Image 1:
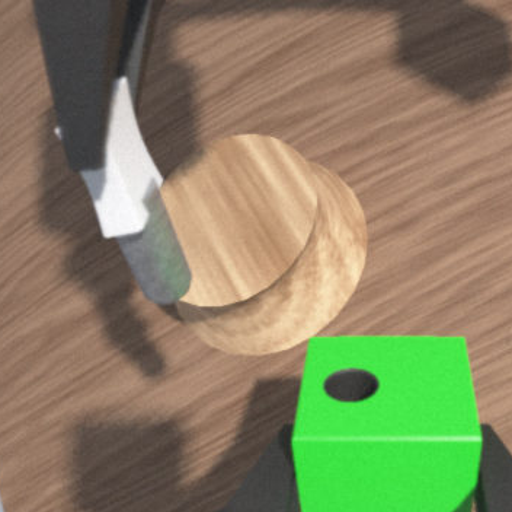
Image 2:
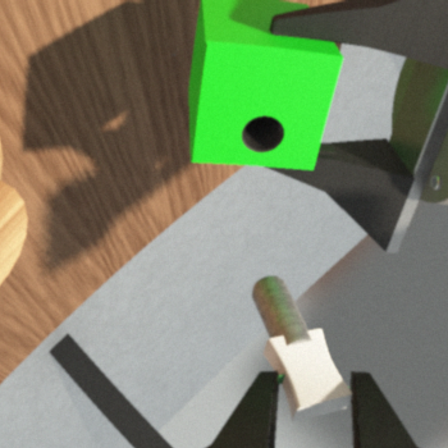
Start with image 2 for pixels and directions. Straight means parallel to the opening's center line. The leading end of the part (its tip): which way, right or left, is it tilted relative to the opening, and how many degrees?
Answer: Left, 11°

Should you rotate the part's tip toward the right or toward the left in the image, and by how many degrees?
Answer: Toward the right, 11°

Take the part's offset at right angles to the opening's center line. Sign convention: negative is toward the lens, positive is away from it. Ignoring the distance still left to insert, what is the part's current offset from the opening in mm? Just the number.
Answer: 32

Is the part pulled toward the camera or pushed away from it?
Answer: pushed

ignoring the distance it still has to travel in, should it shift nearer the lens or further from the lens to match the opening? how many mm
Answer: nearer the lens, 32 mm

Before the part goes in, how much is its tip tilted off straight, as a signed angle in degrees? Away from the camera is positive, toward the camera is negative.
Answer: -10°

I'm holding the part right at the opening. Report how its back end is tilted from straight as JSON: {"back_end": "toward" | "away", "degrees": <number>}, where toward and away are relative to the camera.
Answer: {"back_end": "away", "degrees": 10}

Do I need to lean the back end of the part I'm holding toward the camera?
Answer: Yes.

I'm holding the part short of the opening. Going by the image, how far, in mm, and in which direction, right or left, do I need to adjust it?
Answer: 7 mm, right

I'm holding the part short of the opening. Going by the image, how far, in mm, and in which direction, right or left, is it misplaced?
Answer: 7 mm, left

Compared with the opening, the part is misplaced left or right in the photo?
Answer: Left
